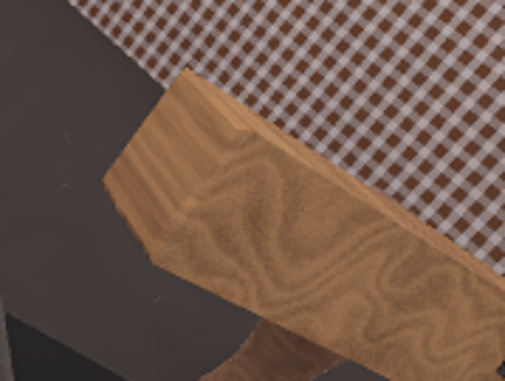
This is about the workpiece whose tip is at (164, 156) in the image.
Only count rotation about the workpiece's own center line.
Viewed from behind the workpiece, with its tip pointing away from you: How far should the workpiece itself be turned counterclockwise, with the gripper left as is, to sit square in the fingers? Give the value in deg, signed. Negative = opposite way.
-4
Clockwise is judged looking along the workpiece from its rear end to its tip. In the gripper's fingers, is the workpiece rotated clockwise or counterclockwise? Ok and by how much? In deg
4° counterclockwise
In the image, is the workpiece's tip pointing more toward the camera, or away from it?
toward
